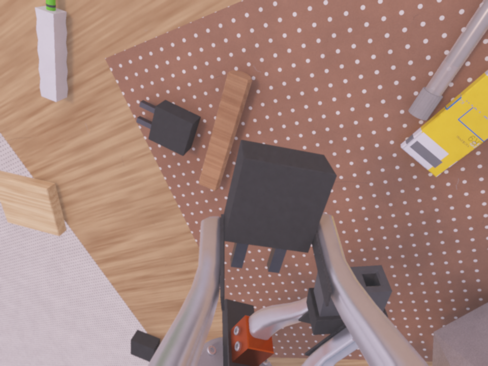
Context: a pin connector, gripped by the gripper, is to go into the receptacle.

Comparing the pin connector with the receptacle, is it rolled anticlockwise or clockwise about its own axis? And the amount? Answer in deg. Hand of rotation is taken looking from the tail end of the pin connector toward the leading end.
clockwise, 1.5 degrees
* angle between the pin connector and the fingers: 103.3 degrees
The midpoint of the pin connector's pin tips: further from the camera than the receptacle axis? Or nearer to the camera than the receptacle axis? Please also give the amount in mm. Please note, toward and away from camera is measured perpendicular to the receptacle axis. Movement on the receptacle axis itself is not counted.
nearer, 10.2 mm
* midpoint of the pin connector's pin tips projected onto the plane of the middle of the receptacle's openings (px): [254, 284]
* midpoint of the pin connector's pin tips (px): [254, 266]
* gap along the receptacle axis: 10.2 mm
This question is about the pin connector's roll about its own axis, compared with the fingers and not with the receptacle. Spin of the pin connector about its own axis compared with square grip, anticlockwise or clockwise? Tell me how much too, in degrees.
anticlockwise, 1.6 degrees
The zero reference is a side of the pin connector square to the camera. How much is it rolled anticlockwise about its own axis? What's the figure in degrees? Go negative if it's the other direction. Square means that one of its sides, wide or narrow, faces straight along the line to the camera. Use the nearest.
15.8
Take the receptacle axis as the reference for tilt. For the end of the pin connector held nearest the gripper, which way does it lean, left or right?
right
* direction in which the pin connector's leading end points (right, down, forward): [-0.22, 0.87, 0.45]
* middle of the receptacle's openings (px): [354, 279]
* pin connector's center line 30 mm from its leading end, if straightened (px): [255, 197]
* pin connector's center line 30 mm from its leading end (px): [279, 184]
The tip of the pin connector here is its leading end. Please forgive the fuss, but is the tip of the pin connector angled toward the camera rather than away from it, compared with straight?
Yes
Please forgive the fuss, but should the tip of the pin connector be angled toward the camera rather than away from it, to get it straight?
No
